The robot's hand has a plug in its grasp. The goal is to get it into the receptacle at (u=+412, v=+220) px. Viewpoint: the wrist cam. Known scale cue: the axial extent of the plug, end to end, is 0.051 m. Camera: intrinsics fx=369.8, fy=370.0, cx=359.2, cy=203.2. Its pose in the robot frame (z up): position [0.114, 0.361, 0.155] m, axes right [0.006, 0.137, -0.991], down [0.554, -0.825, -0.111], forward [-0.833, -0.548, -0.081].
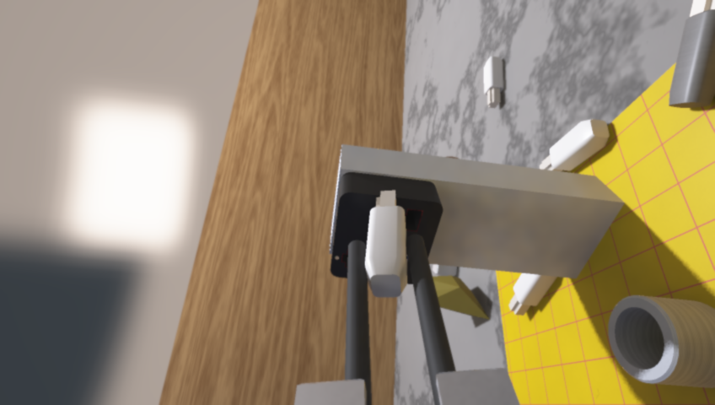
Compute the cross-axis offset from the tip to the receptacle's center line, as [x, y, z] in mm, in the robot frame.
[0.0, -10.0, -13.3]

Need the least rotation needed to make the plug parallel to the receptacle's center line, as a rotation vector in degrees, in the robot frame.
[0, 5, 3]

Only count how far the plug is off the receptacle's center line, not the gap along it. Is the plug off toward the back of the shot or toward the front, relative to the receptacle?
Toward the front

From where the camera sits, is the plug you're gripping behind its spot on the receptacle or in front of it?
In front

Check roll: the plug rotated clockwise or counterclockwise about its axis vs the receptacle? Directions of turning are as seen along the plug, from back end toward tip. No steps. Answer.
counterclockwise

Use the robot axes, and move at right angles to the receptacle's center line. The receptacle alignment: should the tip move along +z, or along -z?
-z

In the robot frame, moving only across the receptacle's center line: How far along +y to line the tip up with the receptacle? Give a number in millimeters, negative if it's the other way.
-10.0

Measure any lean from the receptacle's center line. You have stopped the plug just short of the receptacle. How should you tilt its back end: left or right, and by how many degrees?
Right, 6°

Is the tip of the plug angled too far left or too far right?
Too far right

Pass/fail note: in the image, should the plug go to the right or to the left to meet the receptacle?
To the right

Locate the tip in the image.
[389, 200]

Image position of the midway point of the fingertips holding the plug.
[385, 244]

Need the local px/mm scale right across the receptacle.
2.1

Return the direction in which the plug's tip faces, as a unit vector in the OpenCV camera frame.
[0.08, -0.59, 0.81]

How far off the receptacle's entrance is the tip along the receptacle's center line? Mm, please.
0.7 mm

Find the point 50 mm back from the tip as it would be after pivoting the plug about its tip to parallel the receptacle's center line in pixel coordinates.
[399, 279]

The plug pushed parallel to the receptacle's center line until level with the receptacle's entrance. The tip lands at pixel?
[388, 199]
